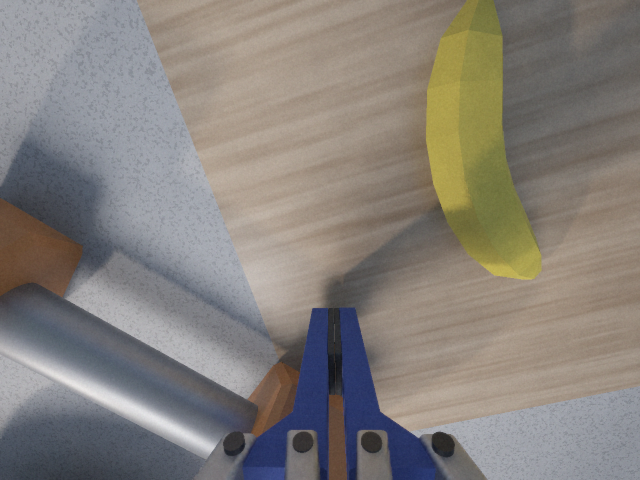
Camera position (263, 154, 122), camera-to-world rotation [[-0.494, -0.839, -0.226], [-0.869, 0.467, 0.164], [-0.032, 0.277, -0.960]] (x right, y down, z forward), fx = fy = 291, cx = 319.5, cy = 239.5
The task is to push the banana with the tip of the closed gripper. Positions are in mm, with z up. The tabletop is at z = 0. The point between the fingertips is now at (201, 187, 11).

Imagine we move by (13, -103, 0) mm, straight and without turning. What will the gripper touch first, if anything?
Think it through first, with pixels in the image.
Path of the gripper's tip: (334, 325) to (564, 178)
Height above the table: 11 mm to 11 mm
After 51 mm, a finger hits the banana at (460, 240).
Answer: The banana
